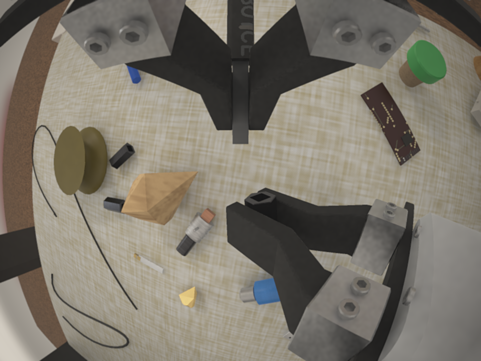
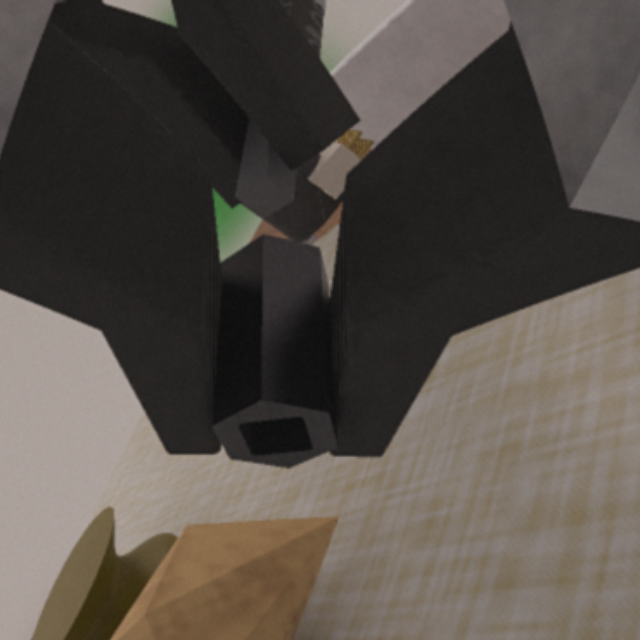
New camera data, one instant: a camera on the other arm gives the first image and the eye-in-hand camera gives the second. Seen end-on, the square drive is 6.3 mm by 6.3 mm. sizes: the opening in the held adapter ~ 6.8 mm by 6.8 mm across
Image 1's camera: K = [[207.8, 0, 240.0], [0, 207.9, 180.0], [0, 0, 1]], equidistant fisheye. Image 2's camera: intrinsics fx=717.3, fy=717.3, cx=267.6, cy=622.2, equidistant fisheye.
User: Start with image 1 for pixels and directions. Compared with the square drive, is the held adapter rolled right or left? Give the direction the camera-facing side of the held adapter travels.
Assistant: right
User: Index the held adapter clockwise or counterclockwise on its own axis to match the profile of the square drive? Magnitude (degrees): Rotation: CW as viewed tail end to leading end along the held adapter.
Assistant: counterclockwise, 32 degrees
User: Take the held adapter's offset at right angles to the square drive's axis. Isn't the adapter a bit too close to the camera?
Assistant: Yes
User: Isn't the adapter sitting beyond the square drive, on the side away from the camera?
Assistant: No
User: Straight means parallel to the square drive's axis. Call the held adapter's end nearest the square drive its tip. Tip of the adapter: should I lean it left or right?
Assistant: Right.
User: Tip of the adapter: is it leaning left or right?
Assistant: Left.
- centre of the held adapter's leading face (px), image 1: x=260, y=197
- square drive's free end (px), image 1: x=240, y=143
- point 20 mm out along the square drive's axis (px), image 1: x=240, y=189
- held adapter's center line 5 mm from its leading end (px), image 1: x=261, y=207
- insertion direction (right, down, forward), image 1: [0.00, -0.95, -0.31]
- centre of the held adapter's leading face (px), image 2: x=276, y=271
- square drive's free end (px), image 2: x=264, y=197
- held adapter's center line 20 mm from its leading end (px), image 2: x=276, y=403
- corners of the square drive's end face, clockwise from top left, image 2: x=234, y=196, x=264, y=176, x=295, y=199, x=264, y=218
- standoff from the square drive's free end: 22.2 mm
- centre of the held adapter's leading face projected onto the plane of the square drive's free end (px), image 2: x=289, y=158
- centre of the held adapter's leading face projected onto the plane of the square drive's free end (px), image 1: x=261, y=144
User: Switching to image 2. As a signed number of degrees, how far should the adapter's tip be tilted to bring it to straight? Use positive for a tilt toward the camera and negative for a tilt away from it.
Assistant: +5°
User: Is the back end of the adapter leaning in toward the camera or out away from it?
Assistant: toward
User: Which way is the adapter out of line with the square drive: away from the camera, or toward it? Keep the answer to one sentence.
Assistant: It is out of line toward the camera.
